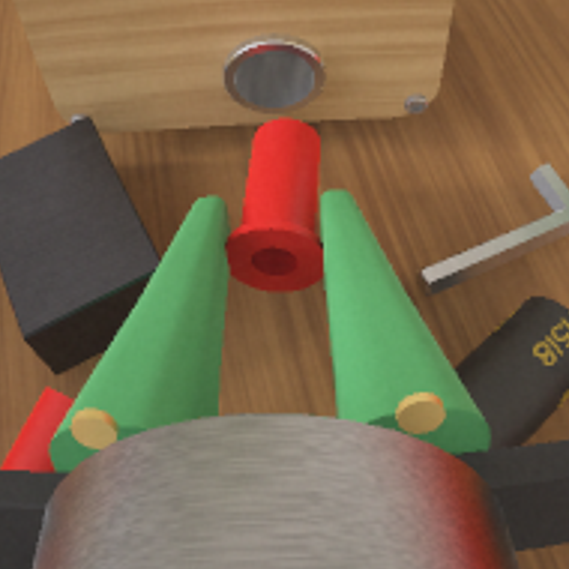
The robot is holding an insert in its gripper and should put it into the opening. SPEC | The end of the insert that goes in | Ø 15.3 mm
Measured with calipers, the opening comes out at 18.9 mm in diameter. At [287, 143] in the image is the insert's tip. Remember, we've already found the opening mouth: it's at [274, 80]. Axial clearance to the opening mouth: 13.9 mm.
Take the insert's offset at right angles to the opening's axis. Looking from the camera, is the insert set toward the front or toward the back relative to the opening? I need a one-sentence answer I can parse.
It is set toward the back.

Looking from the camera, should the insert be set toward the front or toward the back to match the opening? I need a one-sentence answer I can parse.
It should be set toward the front.

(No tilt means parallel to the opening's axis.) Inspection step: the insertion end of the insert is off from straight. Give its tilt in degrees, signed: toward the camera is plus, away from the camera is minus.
-7°

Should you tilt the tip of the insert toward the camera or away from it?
toward

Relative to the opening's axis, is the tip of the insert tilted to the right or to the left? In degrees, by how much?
Right, 6°

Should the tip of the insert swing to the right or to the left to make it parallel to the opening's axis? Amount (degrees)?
Left, 6°

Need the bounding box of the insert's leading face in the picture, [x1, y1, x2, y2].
[253, 118, 320, 167]

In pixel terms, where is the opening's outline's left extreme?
[233, 81]

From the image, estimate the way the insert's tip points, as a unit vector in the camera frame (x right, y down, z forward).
[-0.02, -0.76, 0.65]

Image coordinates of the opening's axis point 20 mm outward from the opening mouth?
[275, 146]

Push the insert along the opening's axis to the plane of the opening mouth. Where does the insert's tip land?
[286, 99]
